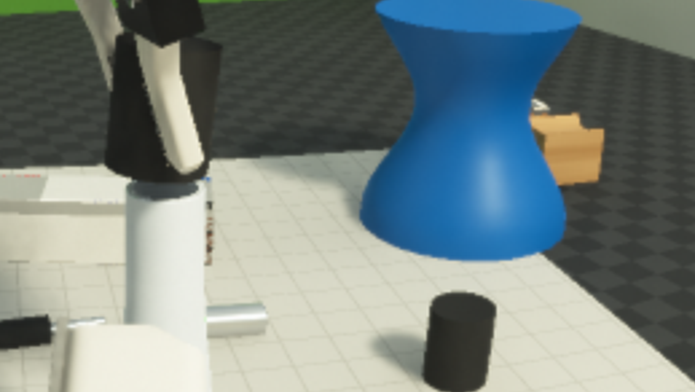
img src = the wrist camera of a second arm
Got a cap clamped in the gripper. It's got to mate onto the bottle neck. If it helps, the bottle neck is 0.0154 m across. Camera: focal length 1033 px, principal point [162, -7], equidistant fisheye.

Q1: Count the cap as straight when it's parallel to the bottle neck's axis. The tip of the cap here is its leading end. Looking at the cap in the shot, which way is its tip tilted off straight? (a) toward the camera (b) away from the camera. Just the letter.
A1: a
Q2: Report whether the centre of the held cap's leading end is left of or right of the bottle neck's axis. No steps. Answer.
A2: left
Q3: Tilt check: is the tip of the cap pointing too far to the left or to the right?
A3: left
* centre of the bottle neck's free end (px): [165, 187]
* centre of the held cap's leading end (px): [155, 168]
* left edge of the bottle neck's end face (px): [124, 187]
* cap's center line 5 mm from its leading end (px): [158, 142]
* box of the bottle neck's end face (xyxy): [124, 173, 205, 202]
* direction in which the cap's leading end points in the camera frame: [-0.10, 0.99, 0.12]
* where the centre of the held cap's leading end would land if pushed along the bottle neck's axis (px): [155, 187]
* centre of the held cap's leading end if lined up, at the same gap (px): [165, 167]
